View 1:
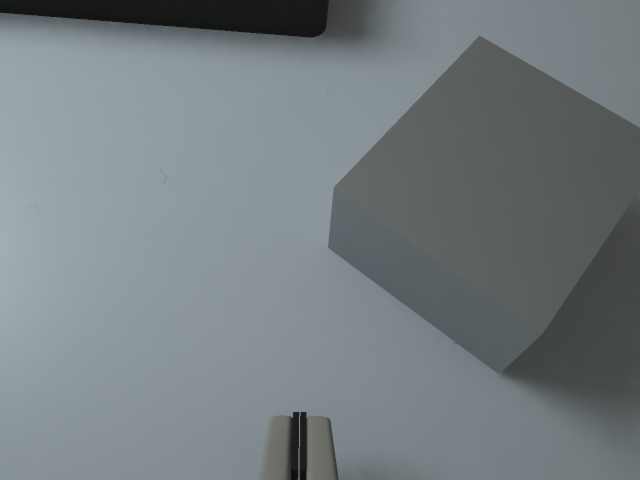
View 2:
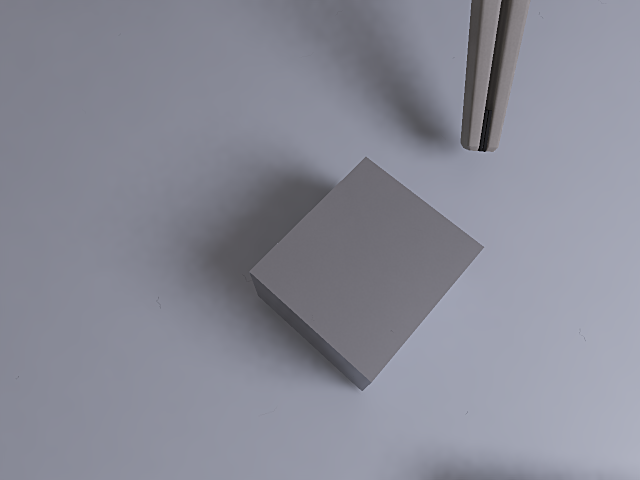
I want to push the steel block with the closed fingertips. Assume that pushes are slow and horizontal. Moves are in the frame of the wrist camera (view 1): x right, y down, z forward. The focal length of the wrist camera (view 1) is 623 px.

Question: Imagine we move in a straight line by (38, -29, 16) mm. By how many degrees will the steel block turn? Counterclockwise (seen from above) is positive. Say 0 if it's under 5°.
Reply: 10

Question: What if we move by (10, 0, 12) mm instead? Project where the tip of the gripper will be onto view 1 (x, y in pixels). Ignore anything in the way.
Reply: (346, 417)

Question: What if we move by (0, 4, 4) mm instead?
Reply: (300, 446)
